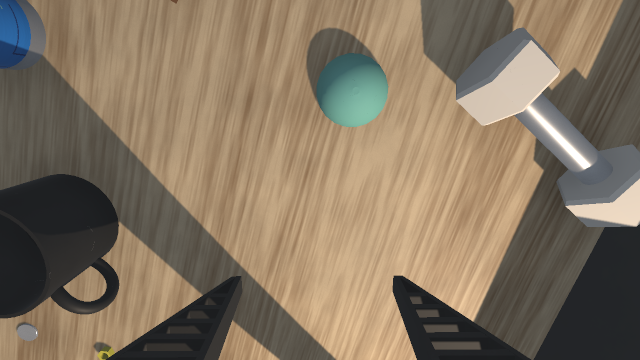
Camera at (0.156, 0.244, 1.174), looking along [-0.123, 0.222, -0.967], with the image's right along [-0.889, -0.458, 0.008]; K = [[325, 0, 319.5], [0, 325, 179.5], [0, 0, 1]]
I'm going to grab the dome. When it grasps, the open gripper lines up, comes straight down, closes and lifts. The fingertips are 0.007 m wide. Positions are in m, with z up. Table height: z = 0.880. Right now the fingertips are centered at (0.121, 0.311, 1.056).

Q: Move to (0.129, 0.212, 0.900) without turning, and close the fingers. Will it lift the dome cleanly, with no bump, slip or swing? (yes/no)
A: no
